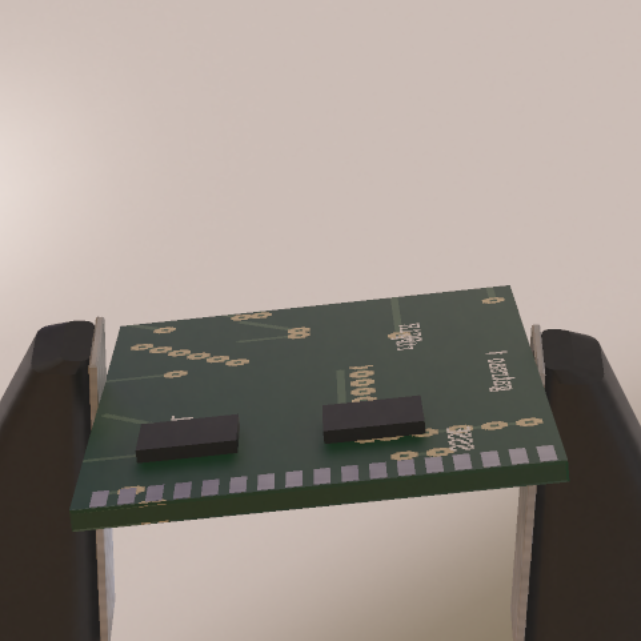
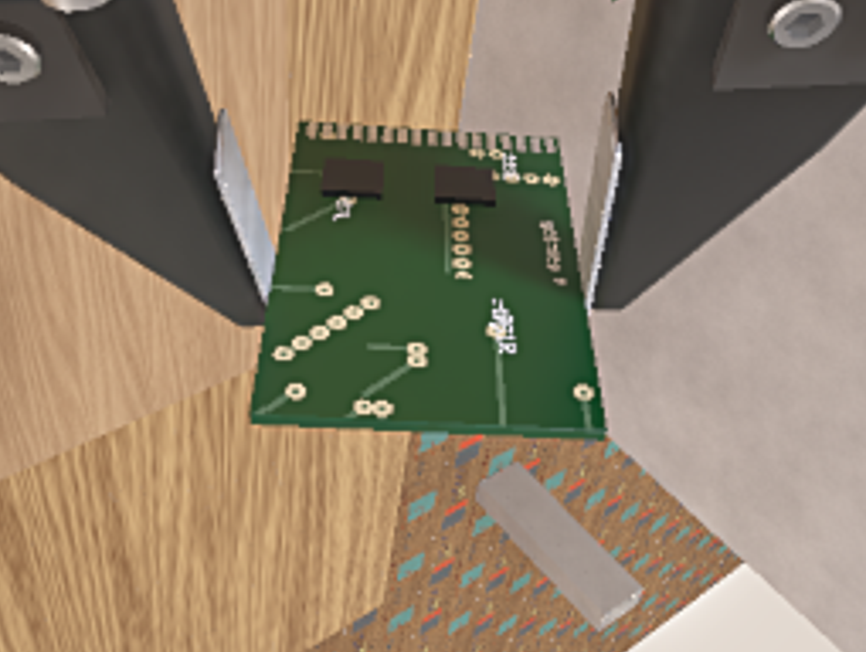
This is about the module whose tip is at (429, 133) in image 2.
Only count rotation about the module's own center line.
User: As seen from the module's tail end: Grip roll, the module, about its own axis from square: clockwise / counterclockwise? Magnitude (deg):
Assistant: clockwise, 7°
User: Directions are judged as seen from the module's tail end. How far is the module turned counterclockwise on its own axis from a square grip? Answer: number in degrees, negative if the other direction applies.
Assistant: -7
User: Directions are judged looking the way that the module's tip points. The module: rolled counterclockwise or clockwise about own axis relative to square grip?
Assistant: clockwise
